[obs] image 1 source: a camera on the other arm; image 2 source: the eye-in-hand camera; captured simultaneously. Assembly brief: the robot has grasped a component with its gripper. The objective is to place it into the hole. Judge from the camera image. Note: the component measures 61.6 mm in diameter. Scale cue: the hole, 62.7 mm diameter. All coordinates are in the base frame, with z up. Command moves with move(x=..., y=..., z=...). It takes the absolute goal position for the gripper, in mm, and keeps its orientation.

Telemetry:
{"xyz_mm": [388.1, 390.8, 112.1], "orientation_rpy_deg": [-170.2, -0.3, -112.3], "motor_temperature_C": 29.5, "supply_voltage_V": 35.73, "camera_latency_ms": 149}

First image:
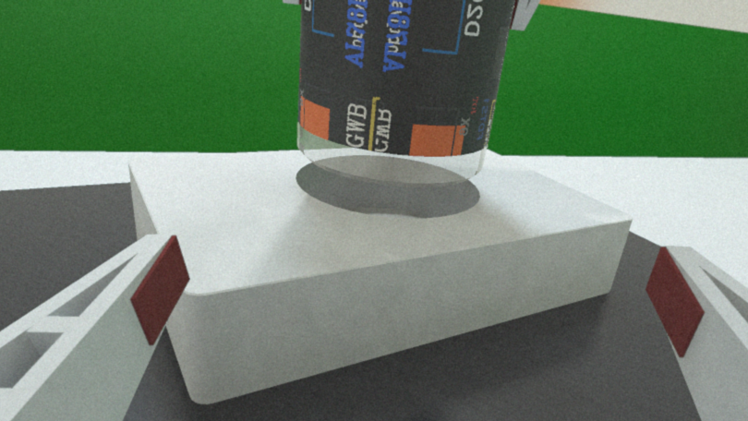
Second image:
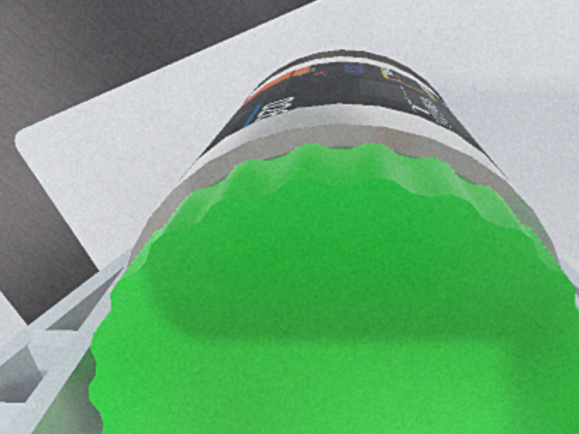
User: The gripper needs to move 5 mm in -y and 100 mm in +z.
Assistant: move(x=388.1, y=385.8, z=212.1)
